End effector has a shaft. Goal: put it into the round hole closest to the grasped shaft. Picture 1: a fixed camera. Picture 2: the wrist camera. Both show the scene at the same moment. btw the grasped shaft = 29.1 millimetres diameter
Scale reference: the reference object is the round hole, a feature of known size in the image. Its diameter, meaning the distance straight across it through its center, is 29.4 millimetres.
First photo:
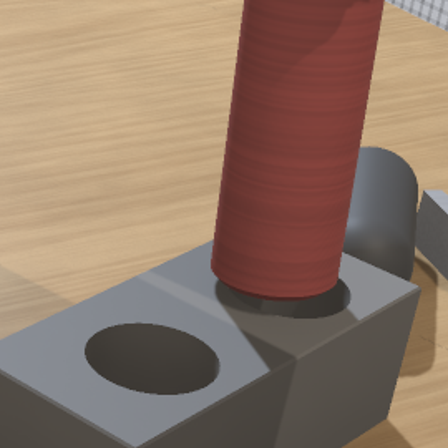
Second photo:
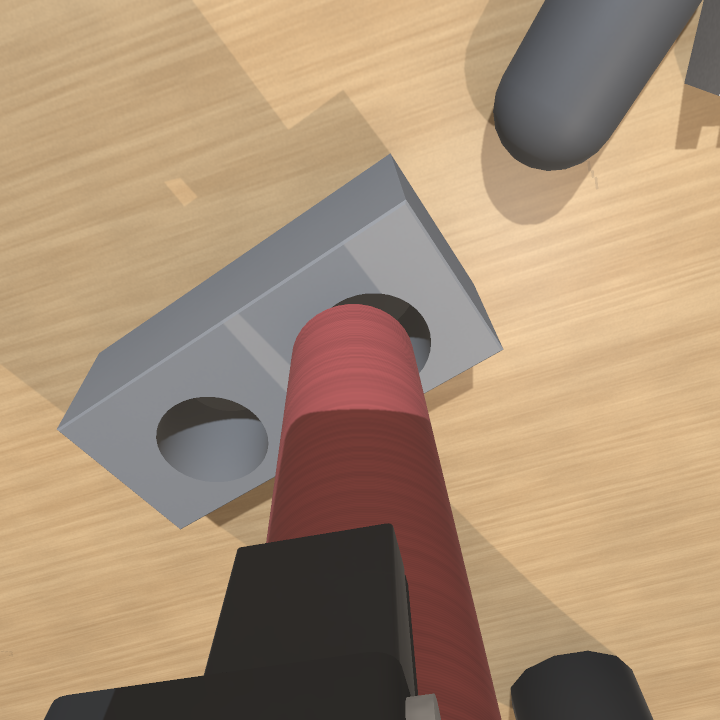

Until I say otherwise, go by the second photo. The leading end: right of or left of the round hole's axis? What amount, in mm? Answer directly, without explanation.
left, 4.7 mm

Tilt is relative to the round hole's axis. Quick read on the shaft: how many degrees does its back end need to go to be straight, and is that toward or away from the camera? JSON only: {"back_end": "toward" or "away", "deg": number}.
{"back_end": "away", "deg": 5}

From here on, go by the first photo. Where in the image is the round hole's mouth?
(287, 286)

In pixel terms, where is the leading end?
(272, 278)

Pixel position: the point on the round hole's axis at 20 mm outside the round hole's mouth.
(304, 210)

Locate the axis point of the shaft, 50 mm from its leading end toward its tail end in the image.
(303, 69)

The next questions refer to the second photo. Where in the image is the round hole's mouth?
(371, 347)

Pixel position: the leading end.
(352, 356)

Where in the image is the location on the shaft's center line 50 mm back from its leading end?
(359, 490)

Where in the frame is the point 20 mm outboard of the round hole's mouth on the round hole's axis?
(377, 395)

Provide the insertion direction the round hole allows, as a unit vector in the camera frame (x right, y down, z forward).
[-0.05, -0.54, 0.84]

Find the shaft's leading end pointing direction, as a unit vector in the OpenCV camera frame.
[-0.03, -0.46, 0.89]

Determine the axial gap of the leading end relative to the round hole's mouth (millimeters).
2.9 mm

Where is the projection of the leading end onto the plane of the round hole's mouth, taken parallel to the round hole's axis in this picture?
(352, 350)

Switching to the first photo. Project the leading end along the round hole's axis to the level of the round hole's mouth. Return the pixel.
(270, 289)
